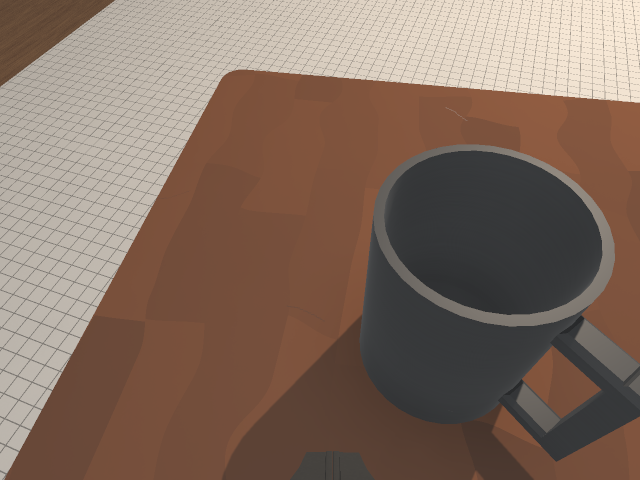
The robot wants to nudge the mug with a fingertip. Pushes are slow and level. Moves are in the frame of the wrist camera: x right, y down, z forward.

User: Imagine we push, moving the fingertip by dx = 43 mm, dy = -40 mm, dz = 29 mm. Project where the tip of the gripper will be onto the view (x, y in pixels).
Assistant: (448, 322)

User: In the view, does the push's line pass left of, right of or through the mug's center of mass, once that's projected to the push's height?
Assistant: Through it

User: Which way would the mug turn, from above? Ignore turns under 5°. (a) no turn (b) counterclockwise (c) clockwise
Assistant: a

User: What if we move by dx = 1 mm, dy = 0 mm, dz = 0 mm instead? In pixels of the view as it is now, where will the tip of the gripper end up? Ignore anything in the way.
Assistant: (334, 472)
